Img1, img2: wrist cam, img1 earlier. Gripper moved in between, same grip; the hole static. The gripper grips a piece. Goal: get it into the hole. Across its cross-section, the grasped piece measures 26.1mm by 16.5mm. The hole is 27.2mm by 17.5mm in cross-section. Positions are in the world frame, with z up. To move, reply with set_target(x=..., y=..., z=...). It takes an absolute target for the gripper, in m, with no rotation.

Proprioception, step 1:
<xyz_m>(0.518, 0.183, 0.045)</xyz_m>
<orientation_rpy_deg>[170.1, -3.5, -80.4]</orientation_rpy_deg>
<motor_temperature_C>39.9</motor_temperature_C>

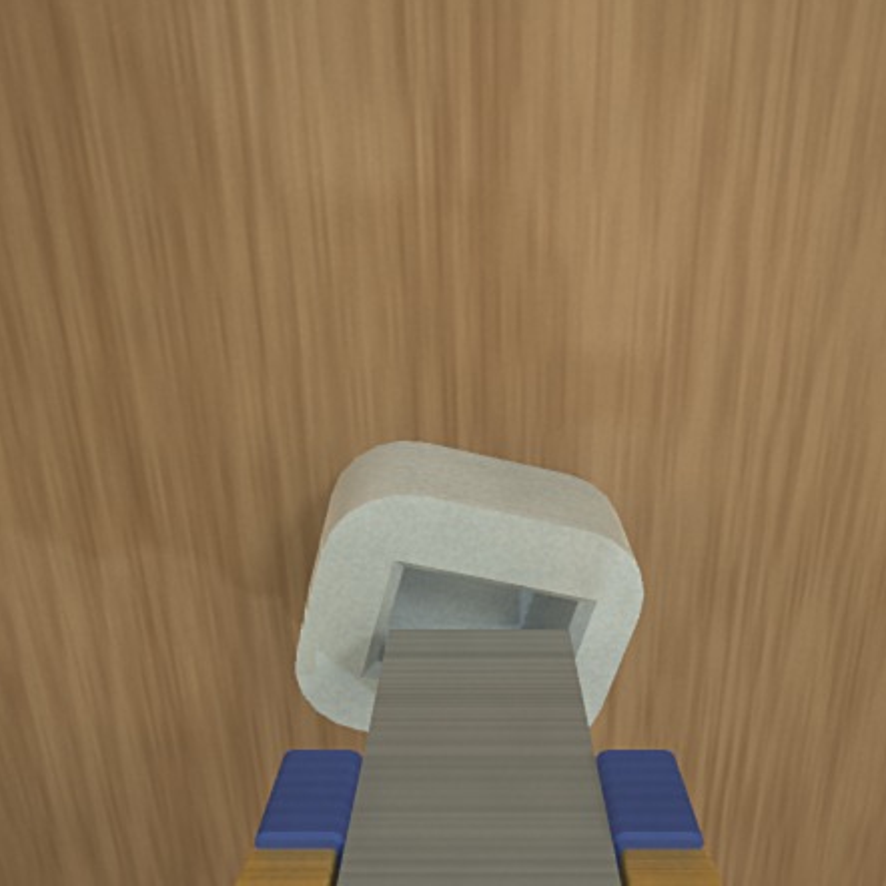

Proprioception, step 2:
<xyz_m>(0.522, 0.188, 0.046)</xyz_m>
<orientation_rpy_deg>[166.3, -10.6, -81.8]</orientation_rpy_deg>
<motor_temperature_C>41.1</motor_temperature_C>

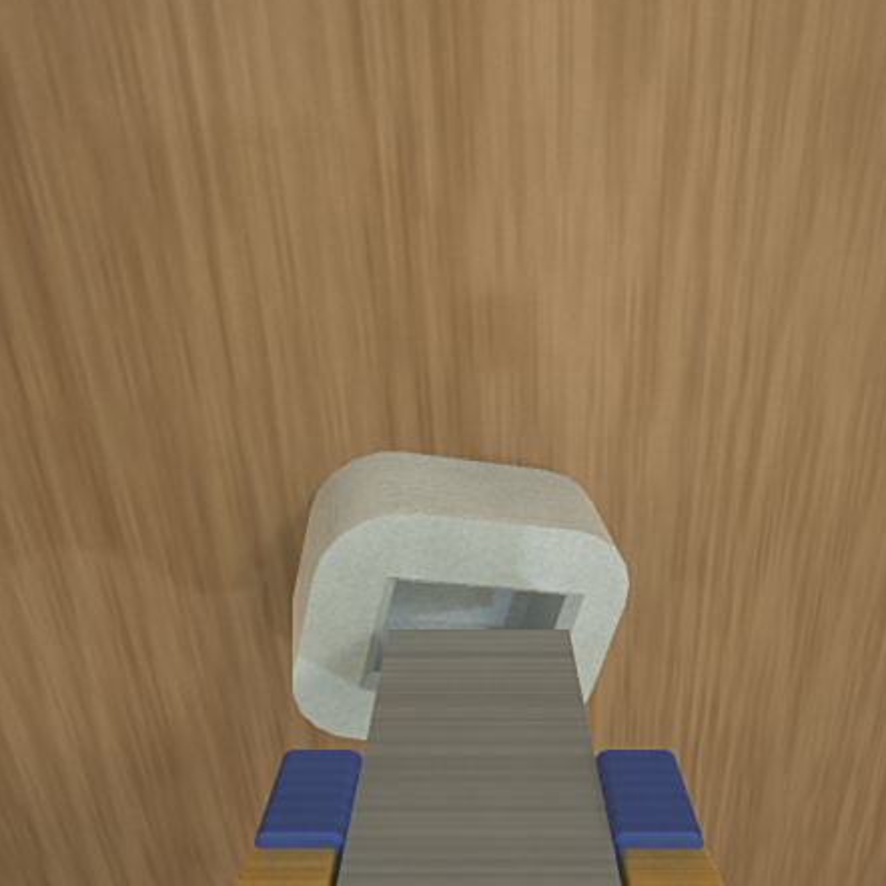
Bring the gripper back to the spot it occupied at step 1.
set_target(x=0.518, y=0.183, z=0.045)
